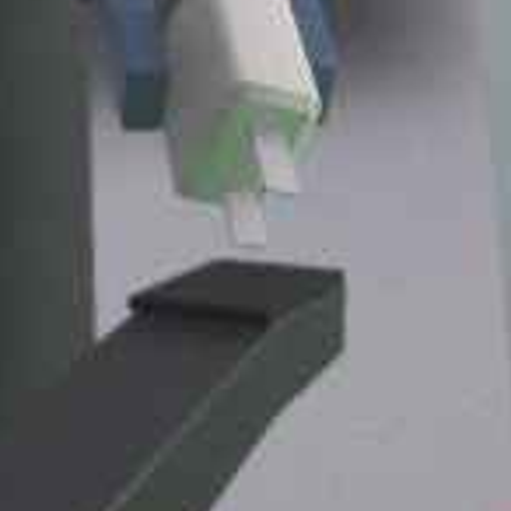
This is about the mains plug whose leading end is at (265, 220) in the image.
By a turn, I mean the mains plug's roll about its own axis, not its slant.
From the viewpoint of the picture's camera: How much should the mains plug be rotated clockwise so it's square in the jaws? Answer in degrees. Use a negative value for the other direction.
-18
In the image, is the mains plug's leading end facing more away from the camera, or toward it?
Toward
